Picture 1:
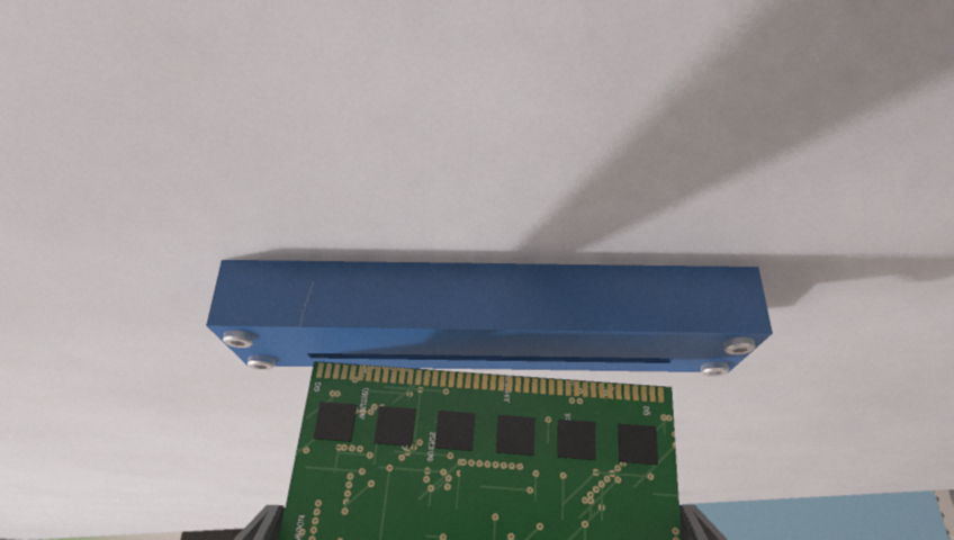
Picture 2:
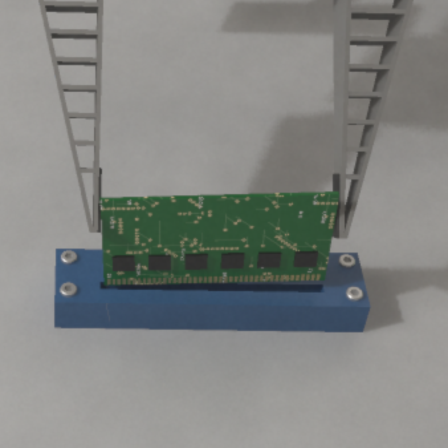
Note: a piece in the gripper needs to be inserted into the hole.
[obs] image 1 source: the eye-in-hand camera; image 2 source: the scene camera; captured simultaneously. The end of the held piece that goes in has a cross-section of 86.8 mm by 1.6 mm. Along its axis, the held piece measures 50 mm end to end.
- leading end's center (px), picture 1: (491, 374)
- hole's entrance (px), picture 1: (489, 358)
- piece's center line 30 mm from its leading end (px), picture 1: (482, 506)
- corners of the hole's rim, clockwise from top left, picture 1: (306, 353), (674, 358), (669, 363), (310, 358)
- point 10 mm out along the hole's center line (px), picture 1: (489, 398)
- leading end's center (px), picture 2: (213, 281)
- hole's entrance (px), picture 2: (211, 286)
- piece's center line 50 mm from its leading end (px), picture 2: (218, 196)
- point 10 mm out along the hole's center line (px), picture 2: (214, 270)
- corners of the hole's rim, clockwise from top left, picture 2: (99, 281), (323, 284), (324, 292), (99, 289)
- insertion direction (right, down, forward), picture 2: [0.00, 0.75, 0.66]
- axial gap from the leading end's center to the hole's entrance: 4.0 mm
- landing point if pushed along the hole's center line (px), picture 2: (212, 287)
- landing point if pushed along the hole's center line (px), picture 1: (491, 358)

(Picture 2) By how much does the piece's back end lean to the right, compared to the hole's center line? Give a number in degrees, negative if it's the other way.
-3

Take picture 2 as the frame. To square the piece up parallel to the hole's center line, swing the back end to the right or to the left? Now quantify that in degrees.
right, 3°

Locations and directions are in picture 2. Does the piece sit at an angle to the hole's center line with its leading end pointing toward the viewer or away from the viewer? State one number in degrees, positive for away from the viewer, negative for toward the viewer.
2

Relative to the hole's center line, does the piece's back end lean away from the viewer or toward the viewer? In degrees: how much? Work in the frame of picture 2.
toward, 2°

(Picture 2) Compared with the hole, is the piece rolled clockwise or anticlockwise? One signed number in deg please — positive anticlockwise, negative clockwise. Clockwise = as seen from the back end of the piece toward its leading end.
0

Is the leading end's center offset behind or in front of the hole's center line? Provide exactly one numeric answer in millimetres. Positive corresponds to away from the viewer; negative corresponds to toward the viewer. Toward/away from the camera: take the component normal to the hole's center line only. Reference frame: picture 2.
-0.3

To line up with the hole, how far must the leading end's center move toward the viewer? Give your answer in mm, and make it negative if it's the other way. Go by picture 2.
-0.3

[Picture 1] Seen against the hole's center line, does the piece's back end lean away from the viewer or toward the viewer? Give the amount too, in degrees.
away, 1°
